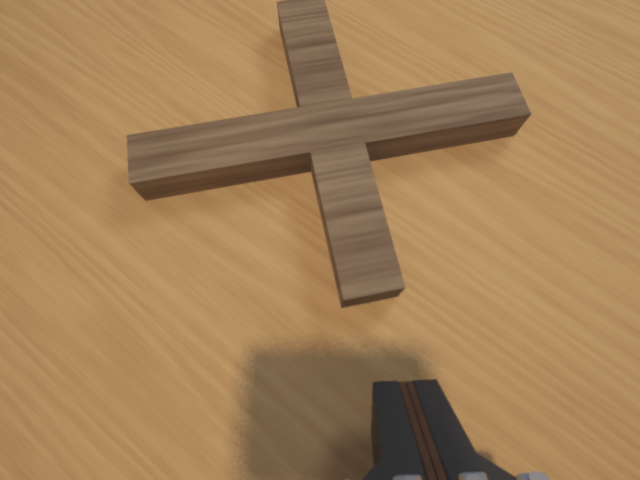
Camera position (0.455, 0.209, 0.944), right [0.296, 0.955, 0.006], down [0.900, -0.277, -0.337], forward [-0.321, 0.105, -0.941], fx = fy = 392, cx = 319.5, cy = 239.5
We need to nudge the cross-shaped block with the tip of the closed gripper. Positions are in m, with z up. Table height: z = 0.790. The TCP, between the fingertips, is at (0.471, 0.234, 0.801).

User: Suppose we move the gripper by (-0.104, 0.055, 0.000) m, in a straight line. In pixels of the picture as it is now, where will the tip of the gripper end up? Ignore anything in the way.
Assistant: (435, 120)

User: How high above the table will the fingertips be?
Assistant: 0.011 m

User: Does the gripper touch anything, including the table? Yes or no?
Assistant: Yes

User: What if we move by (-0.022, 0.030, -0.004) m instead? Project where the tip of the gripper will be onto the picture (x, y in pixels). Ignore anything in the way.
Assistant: (455, 320)
